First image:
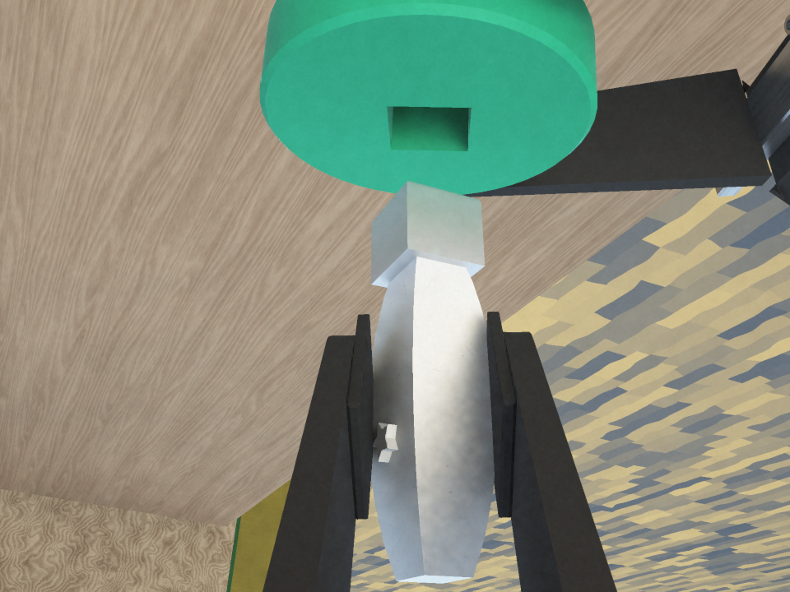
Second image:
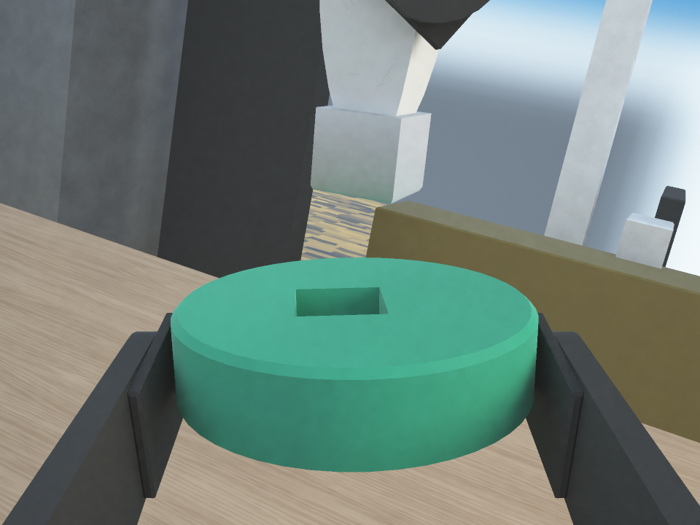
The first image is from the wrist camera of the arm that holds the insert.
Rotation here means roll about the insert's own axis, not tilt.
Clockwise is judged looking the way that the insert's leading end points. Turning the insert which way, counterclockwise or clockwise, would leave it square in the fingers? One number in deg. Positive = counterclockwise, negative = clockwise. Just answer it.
28

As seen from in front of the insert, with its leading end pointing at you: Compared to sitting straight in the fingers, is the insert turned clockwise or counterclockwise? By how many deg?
counterclockwise, 28°

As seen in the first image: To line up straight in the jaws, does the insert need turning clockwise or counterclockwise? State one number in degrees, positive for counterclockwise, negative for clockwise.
28
